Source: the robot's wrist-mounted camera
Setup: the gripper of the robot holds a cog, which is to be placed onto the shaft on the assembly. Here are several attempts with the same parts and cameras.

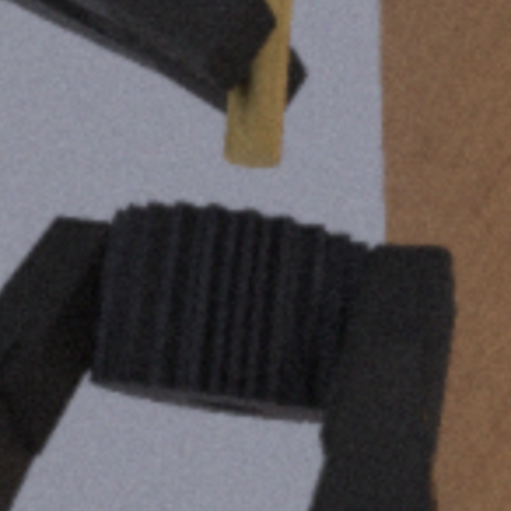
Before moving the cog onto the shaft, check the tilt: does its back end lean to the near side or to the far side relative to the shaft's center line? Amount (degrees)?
1 degree to the near side

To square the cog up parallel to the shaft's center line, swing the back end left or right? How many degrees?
4 degrees right

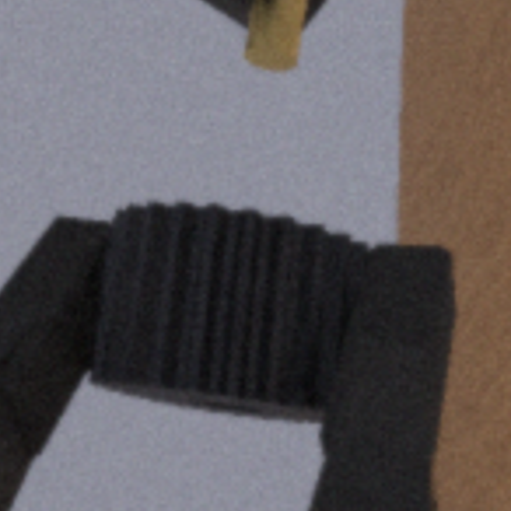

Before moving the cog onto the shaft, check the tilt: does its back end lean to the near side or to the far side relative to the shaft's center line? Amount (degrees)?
0 degrees

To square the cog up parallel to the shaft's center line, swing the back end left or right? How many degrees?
0 degrees

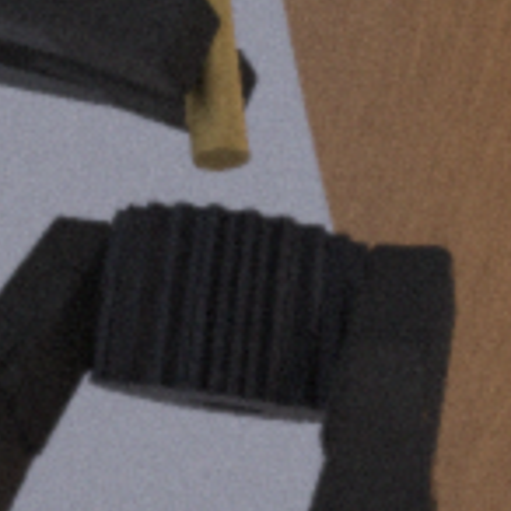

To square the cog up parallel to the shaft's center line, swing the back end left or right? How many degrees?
15 degrees right

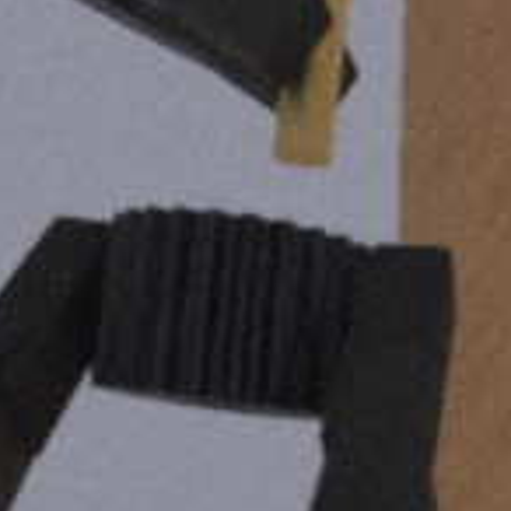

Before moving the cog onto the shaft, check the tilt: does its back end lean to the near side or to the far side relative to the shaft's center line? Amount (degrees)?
0 degrees

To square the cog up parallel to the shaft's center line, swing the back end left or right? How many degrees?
0 degrees
